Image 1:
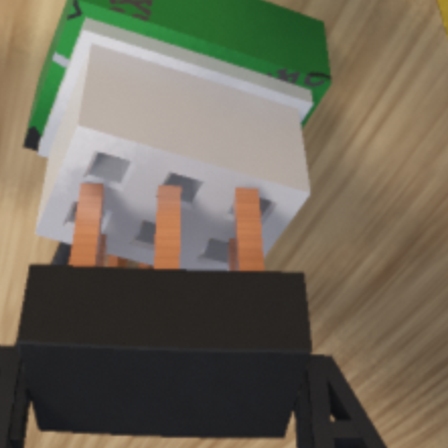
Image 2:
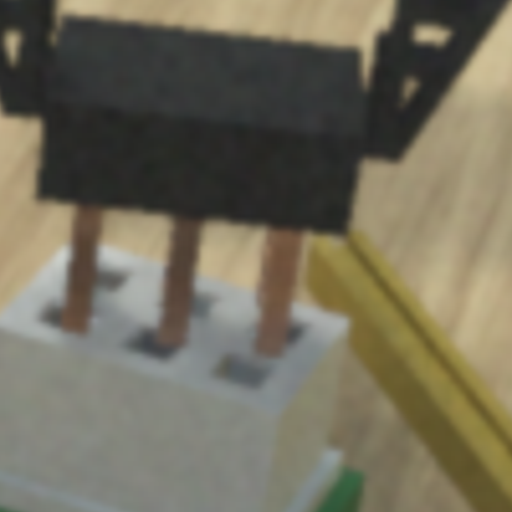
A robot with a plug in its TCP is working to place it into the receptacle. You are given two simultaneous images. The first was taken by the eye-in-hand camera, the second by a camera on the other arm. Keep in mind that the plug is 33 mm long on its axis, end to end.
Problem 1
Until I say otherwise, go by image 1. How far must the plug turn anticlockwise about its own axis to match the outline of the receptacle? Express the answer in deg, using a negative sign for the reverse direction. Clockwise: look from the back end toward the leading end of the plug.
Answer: -20
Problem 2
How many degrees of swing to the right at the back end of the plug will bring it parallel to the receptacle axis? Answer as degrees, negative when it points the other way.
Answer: 0
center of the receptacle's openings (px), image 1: (168, 215)
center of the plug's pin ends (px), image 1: (168, 219)
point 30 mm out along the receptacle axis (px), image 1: (162, 375)
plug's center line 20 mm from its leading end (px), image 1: (165, 321)
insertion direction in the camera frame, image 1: [0.03, -0.68, 0.74]
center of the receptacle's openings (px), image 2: (172, 321)
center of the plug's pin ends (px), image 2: (173, 313)
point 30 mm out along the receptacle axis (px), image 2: (203, 102)
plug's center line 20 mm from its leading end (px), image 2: (194, 170)
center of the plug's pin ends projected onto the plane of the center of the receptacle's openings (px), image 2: (172, 321)
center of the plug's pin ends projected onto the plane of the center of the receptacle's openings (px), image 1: (168, 214)
